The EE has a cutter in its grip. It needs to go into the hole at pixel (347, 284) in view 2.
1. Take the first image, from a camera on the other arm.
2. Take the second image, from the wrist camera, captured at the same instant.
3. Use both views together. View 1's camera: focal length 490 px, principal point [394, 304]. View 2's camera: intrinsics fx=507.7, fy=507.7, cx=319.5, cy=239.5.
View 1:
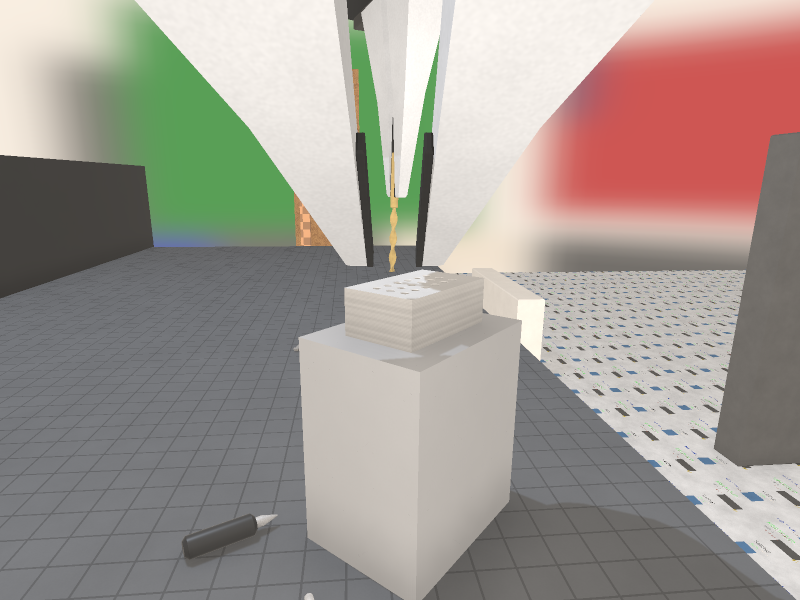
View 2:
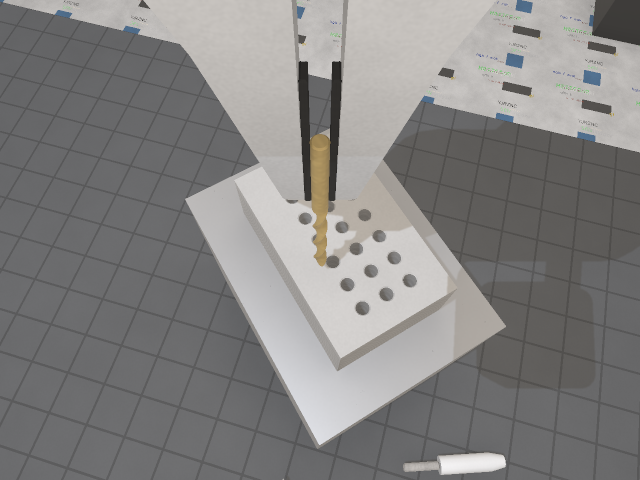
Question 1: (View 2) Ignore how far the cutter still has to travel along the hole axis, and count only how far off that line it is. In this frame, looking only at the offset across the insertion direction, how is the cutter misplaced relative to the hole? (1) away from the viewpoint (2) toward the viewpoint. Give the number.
1

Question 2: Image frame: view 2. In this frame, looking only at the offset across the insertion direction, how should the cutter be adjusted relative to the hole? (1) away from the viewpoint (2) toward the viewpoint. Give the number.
2

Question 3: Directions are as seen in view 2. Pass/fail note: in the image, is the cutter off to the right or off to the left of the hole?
Off to the left

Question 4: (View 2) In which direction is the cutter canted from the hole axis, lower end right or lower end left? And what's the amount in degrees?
right, 1°

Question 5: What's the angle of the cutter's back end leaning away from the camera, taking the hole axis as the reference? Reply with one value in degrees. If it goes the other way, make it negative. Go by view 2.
2
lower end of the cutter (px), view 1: [392, 271]
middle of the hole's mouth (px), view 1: [388, 285]
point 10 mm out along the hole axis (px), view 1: [388, 265]
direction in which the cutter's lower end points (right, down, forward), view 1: [-0.03, 0.97, 0.22]
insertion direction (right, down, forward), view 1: [-0.01, 0.97, 0.24]
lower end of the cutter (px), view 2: [320, 261]
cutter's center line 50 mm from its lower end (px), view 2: [320, 165]
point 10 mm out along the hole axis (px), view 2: [349, 272]
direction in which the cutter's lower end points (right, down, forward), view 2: [0.00, 0.42, 0.91]
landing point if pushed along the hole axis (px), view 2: [319, 267]
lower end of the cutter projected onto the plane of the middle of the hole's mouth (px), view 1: [392, 281]

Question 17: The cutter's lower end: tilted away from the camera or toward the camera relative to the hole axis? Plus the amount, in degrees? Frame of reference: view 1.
toward, 1°

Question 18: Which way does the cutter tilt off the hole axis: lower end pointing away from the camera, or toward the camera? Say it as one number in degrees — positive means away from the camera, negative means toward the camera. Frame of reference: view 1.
-1
